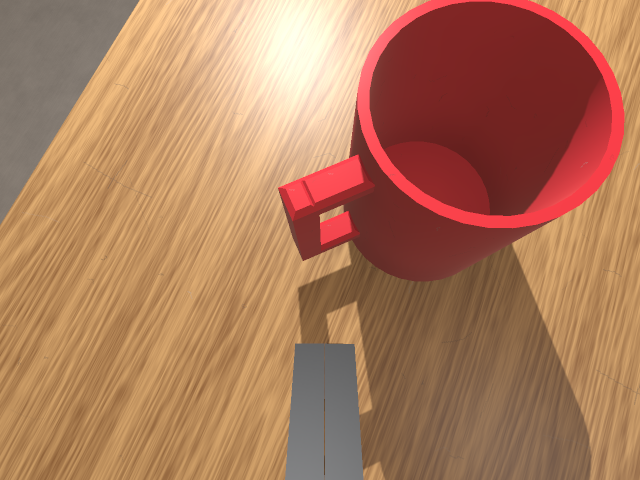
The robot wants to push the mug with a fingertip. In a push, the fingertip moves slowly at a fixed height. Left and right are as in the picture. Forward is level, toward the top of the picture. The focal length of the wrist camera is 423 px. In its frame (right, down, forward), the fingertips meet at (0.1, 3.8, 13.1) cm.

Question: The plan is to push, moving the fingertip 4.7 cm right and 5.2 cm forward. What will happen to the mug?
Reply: It slides, and turns counterclockwise by about 25° (seen from above).

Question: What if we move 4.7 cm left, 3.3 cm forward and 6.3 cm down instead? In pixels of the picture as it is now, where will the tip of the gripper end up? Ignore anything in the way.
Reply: (225, 285)

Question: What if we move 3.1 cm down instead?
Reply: (324, 359)

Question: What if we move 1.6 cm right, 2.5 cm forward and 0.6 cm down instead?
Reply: (373, 284)

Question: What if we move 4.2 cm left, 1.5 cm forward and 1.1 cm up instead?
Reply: (181, 311)

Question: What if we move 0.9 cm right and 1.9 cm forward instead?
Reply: (352, 301)

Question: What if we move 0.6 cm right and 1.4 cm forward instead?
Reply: (342, 315)

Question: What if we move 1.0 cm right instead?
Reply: (356, 362)
